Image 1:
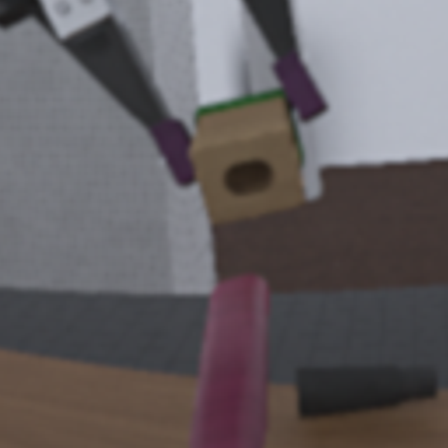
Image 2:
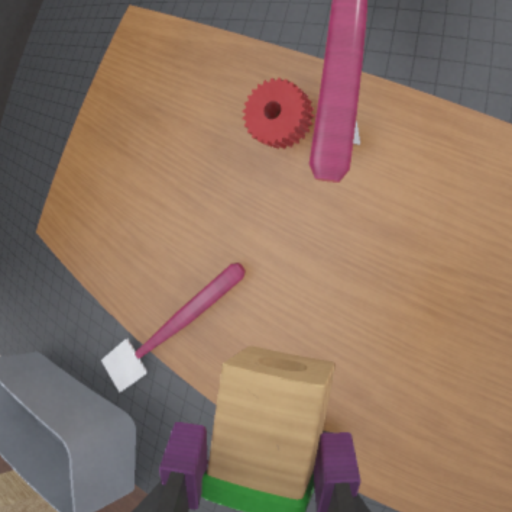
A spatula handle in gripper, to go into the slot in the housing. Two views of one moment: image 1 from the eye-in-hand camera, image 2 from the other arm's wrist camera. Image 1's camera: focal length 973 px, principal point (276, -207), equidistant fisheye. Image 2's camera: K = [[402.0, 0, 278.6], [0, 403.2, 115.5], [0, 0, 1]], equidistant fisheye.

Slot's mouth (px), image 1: (248, 177)
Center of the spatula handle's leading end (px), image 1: (240, 287)
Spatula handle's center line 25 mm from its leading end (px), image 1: (236, 339)
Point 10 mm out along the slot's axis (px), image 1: (248, 189)
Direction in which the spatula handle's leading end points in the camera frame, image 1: [0.00, 0.08, 1.00]
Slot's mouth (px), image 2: (282, 363)
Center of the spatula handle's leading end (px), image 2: (327, 180)
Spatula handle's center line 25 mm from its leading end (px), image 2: (338, 99)
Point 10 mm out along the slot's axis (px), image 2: (288, 329)
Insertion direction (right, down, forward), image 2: [-0.15, 0.95, -0.28]
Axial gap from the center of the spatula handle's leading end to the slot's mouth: 53 mm
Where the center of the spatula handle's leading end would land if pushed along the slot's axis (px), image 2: (301, 358)
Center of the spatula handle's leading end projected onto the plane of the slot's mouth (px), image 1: (243, 208)
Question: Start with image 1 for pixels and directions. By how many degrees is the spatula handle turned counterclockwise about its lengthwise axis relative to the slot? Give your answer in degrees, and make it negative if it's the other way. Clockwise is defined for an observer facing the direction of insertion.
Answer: +6
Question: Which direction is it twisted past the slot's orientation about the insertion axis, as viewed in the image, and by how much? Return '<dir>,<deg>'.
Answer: counterclockwise,6
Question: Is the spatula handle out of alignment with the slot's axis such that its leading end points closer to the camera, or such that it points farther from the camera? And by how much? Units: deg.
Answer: 1 degree closer
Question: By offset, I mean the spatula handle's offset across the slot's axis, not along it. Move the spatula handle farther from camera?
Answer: No
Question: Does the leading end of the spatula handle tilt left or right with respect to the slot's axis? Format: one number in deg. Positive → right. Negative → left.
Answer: +1
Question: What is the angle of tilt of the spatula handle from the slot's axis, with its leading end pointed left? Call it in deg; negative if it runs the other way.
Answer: -1
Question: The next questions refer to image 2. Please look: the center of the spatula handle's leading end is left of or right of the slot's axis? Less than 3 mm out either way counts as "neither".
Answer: Right
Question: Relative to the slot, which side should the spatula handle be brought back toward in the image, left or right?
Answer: Left
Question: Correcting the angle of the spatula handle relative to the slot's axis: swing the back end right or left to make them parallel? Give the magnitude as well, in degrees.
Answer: 1 degree left
